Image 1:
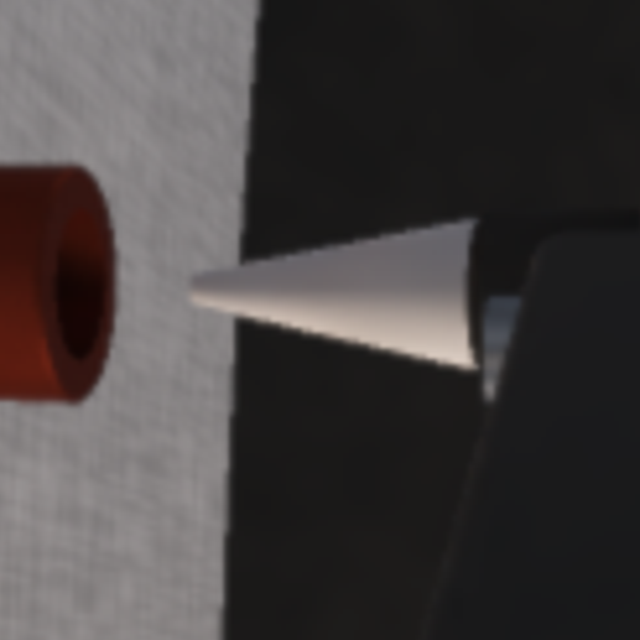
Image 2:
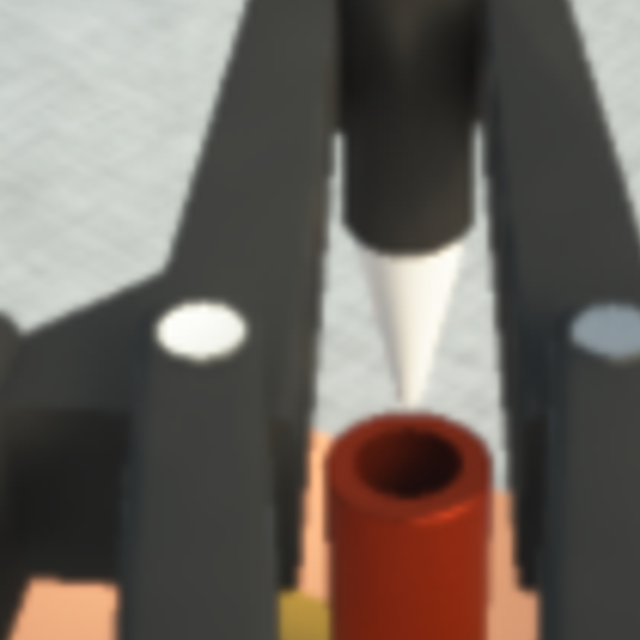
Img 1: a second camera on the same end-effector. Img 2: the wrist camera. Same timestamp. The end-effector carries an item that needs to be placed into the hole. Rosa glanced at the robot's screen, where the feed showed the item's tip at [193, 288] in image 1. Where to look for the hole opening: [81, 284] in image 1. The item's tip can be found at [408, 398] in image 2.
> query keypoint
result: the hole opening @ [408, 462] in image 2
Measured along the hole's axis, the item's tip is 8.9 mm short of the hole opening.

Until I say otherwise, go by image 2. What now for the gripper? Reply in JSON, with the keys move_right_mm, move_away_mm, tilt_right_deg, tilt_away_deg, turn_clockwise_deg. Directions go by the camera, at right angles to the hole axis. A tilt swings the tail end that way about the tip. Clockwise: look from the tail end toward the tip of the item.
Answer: {"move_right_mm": 0.0, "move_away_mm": 0.0, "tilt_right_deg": 0, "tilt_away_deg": 0, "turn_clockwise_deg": 0}

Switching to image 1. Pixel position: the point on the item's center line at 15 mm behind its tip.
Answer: [392, 292]

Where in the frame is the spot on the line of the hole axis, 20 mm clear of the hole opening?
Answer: [340, 291]

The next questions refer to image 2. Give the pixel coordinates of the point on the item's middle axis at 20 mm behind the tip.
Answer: [408, 237]

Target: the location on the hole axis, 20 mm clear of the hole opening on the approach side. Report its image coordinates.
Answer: [408, 311]

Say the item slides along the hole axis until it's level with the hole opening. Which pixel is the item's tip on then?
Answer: [408, 462]

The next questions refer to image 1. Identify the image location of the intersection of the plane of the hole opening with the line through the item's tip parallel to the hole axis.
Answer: [81, 285]
